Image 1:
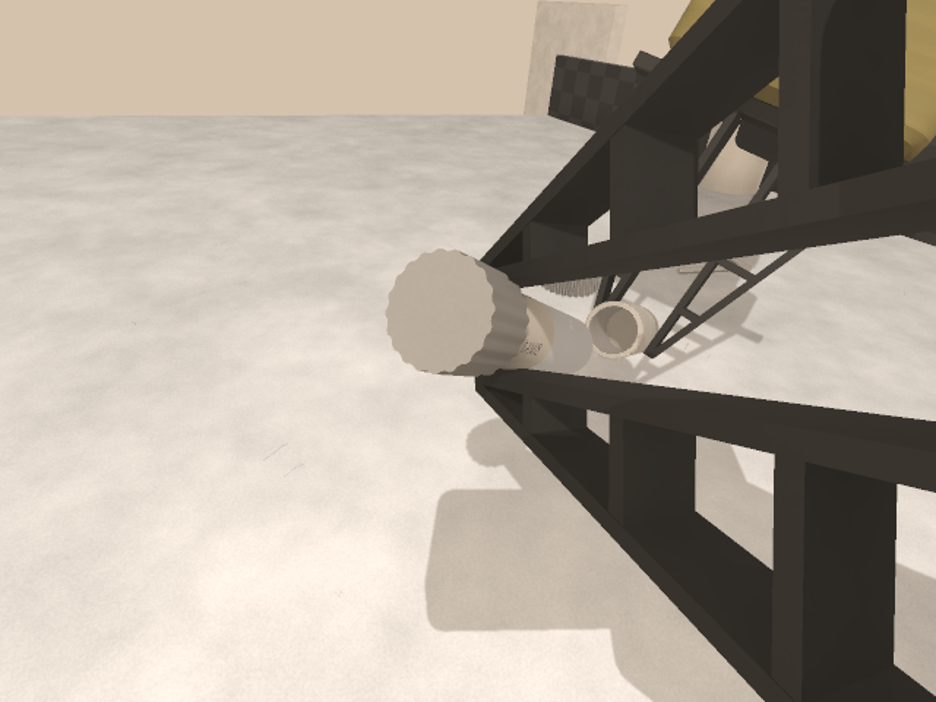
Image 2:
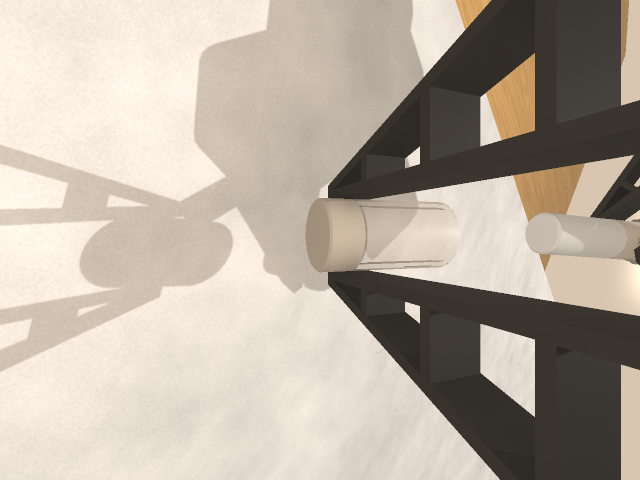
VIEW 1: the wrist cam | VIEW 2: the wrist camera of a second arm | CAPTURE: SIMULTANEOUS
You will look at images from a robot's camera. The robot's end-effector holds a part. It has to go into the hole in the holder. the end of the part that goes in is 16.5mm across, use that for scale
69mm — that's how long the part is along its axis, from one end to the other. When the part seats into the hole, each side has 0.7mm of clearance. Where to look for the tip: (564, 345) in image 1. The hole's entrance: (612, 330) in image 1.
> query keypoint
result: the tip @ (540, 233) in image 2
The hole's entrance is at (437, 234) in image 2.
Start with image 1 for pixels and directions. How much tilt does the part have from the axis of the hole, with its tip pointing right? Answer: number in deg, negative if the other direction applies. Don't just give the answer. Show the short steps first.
Tip at (564, 345)
50 mm back along its center line: (487, 324)
If it were straight, that would be at (488, 353)
The difference has a component of 1.9 px left
At about 4.67 px/mm, that's 1.9 / 4.67 = 0.4 mm
Its rear end leans asin(0.4 / 50) = 0° that way
So: 0
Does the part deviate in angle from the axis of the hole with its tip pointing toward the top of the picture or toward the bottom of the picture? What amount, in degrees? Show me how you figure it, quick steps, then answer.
Tip at (564, 345)
50 mm back along its center line: (487, 324)
If it were straight, that would be at (488, 353)
The difference has a component of 29.1 px toward the top of the picture
At about 5.14 px/mm, that's 29.1 / 5.14 = 5.7 mm
Its rear end leans asin(5.7 / 50) = 7° that way, so its tip points toward the bottom of the picture
So: Down, 7°
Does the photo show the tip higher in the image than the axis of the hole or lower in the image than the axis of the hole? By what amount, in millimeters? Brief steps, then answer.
Tip at (564, 345), hole at (612, 330)
Gap along the axis ≈ 53.5 mm
Pushed straight in, it lands at (606, 341)
Its miss has a component of 11.0 px toward the bottom of the picture
Scale that way ≈ 2.71 px/mm
Offset = 11.0 / 2.71 = 4.1 mm
So: Lower, 4.1 mm
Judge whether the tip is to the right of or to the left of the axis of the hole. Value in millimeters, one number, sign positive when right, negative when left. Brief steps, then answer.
Tip at (564, 345), hole at (612, 330)
Gap along the axis ≈ 53.5 mm
Pushed straight in, it lands at (606, 341)
Its miss has a component of 5.7 px left
Scale that way ≈ 2.75 px/mm
Offset = 5.7 / 2.75 = 2.1 mm
So: -2.1
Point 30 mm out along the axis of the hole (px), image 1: (592, 330)
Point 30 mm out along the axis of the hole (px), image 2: (505, 234)
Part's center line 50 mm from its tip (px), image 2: (633, 241)
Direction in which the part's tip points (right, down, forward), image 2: [-0.96, -0.07, -0.26]
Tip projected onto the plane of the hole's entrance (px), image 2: (428, 233)
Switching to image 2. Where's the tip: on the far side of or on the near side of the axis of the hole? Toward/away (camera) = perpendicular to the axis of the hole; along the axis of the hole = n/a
Far side
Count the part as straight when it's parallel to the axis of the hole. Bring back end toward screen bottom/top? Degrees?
Toward screen top, 4°
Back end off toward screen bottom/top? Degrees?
Toward screen bottom, 4°
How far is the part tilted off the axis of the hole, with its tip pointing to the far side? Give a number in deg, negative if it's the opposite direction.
5
